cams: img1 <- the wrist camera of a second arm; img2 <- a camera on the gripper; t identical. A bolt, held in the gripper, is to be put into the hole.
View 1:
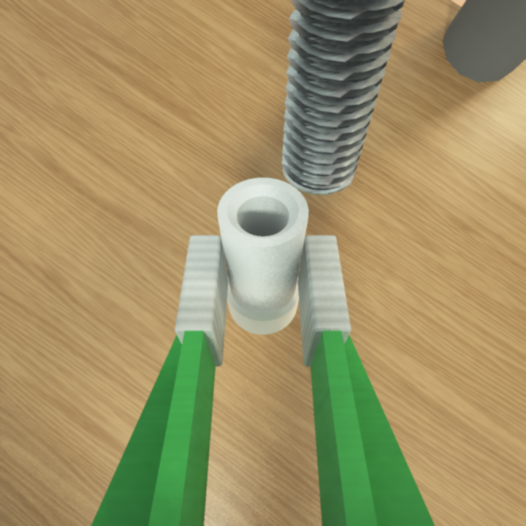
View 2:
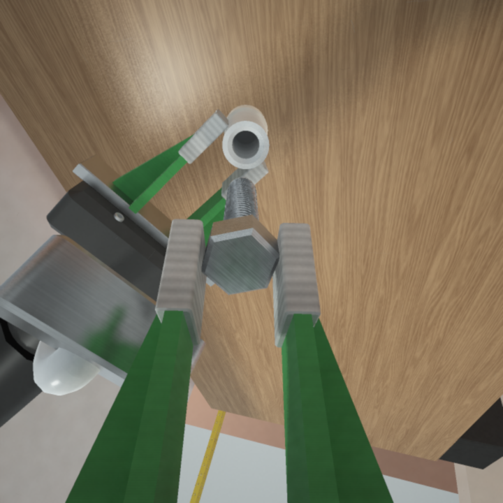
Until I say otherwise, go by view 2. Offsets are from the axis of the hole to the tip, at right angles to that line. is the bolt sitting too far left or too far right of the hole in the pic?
too far left
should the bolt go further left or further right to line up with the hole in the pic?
further right
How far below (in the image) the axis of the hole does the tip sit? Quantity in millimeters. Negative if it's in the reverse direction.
13.4
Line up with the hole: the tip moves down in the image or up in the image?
up
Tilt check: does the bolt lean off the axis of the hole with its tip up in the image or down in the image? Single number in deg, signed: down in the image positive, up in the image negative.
0
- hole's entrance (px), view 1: [262, 209]
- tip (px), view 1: [317, 170]
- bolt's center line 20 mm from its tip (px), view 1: [341, 32]
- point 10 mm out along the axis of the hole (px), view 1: [262, 177]
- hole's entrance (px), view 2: [245, 145]
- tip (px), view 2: [241, 190]
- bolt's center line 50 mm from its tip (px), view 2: [240, 251]
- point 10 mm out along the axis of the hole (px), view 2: [245, 151]
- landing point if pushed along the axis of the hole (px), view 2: [242, 175]
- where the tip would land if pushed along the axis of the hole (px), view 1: [304, 246]
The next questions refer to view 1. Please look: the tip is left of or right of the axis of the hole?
right
